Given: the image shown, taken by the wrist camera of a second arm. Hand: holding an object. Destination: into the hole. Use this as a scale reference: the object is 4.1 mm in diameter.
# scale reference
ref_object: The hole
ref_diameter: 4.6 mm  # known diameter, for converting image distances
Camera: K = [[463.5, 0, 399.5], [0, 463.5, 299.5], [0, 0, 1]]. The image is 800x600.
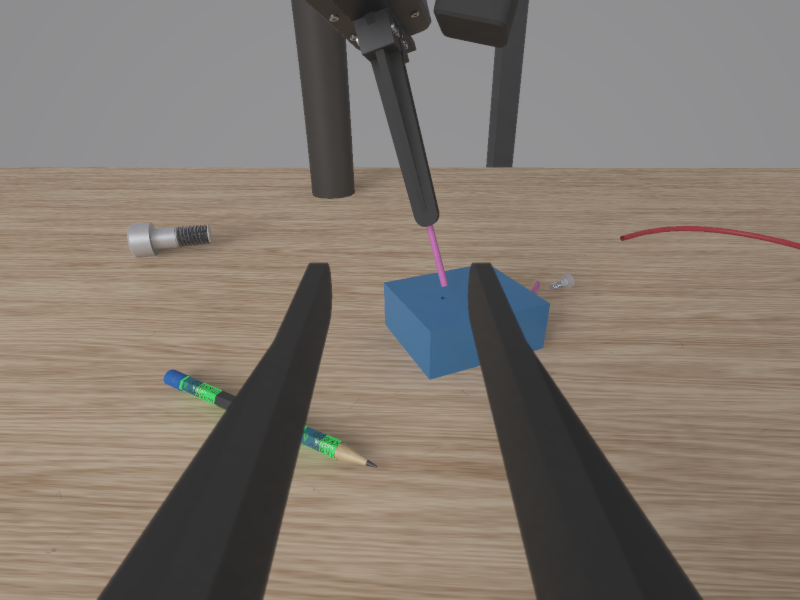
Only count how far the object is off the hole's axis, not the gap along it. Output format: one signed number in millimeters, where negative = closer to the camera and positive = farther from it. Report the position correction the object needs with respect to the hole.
5.1
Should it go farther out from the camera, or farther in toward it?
Farther out from the camera, 5.1 mm.
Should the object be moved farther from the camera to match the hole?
Yes
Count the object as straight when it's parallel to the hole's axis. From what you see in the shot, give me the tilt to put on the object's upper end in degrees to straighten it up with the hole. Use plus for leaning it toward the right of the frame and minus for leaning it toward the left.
16°
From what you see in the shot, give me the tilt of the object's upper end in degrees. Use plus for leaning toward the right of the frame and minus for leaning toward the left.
-16°
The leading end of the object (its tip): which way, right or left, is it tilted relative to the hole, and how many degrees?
Right, 16°
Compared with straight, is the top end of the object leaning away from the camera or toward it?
Away
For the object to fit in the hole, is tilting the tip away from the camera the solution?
Yes
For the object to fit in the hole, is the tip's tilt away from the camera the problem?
No
